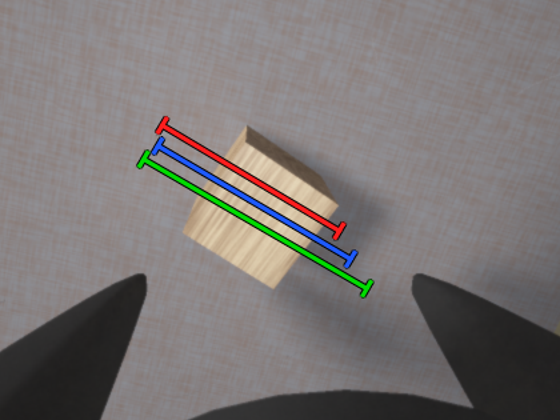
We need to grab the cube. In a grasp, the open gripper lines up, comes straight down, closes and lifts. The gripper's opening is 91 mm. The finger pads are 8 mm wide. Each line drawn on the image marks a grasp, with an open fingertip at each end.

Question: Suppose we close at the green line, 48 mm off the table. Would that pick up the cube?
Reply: No.
